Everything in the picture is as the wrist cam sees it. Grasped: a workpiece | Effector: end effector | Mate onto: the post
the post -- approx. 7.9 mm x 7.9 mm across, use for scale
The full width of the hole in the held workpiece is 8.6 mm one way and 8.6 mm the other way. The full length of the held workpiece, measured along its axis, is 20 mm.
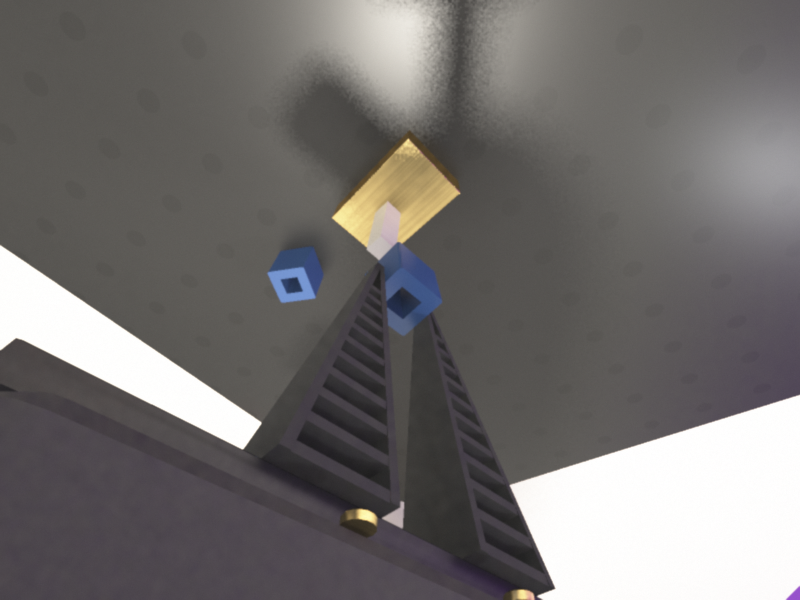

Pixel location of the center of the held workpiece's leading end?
[399, 274]
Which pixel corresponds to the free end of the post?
[381, 249]
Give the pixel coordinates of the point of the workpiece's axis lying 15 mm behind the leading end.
[401, 295]
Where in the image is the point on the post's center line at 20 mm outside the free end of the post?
[375, 279]
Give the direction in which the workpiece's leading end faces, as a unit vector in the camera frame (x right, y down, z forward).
[-0.05, -0.52, 0.86]
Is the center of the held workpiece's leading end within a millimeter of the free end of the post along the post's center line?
no
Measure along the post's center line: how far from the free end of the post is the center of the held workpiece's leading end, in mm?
11 mm
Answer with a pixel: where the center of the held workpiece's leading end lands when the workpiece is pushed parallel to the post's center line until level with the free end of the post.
[401, 258]
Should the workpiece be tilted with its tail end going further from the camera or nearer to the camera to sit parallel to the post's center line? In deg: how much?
further, 7°
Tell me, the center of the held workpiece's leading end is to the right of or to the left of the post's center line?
right
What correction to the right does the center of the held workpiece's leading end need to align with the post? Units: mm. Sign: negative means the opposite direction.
-8
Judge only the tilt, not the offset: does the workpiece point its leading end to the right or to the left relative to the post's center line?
left
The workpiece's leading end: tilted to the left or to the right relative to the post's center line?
left
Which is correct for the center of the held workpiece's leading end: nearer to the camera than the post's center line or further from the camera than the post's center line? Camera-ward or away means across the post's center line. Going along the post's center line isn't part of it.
further
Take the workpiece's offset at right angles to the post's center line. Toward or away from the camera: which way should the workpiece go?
Toward the camera
